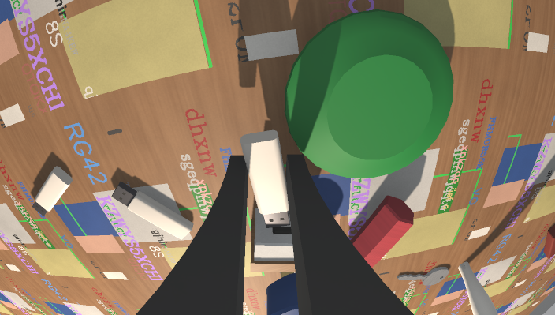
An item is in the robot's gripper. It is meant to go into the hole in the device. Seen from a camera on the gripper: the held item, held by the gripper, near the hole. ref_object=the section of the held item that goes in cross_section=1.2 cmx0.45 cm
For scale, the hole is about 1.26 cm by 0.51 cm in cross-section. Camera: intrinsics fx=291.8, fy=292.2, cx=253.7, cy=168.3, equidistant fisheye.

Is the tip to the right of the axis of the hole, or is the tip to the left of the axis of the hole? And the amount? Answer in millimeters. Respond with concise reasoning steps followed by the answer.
Tip at [278, 223], hole at [284, 230]
Gap along the axis ≈ 6.4 mm
Pushed straight in, it lands at [277, 232]
Its miss has a component of 7.1 px to the left
Scale that way ≈ 1.9 px/mm
Offset = 7.1 / 1.9 = 3.7 mm
So: Left, 3.7 mm
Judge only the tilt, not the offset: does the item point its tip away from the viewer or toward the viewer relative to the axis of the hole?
Away
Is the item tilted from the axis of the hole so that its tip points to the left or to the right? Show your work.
Tip at [278, 223]
50 mm back along its center line: [260, 142]
If it were straight, that would be at [287, 137]
The difference has a component of 25.9 px to the left
At about 2.5 px/mm, that's 25.9 / 2.5 = 10.4 mm
Its rear end leans asin(10.4 / 50) = 12° that way, so its tip points to the right
So: Right
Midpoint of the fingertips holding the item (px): [266, 167]
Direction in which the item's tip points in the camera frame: [0.19, 0.76, 0.62]
